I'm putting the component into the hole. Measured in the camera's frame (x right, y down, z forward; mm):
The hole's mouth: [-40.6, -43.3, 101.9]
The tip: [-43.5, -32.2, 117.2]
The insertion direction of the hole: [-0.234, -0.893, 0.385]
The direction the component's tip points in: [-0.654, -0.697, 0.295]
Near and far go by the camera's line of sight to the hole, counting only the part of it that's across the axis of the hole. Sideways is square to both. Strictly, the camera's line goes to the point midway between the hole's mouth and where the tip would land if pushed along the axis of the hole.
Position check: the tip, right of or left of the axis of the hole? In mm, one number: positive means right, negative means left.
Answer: 1.1
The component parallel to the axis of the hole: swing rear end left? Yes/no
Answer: Yes
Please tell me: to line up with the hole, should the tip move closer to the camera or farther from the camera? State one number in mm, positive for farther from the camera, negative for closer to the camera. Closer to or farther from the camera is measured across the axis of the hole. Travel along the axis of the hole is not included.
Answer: -18.8
